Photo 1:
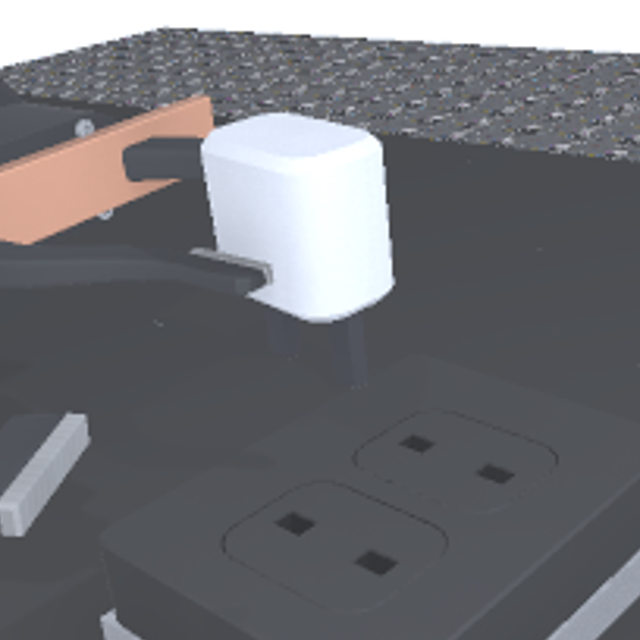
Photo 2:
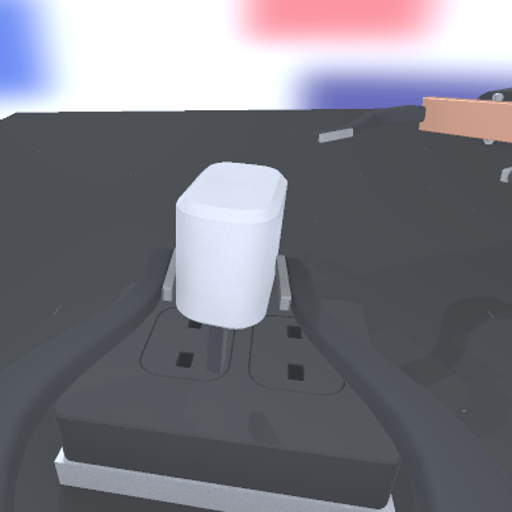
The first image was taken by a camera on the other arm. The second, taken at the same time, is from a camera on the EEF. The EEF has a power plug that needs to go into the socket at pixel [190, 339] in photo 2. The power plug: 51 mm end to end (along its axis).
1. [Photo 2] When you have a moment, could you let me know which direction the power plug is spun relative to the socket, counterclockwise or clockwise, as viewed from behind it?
Clockwise
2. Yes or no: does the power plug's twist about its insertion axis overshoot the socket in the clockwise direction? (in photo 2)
Yes
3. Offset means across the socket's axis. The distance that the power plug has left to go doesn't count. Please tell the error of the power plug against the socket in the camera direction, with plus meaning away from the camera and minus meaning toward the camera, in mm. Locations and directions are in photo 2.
-26.8 mm
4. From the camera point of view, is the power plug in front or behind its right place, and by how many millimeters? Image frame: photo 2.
In front, 26.8 mm
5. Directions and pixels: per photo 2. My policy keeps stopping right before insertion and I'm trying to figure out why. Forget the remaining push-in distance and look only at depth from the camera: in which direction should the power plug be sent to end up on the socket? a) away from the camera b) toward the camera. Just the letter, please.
a
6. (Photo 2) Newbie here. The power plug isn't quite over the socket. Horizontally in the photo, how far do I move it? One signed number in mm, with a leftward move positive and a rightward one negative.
+11.5 mm
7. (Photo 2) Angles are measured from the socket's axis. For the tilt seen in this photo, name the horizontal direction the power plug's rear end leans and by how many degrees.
Right, 3°
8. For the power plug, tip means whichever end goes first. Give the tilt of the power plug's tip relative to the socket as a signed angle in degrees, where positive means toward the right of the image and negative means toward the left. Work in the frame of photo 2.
-3°
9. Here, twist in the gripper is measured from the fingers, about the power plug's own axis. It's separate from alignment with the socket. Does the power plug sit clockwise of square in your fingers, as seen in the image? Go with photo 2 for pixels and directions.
Yes
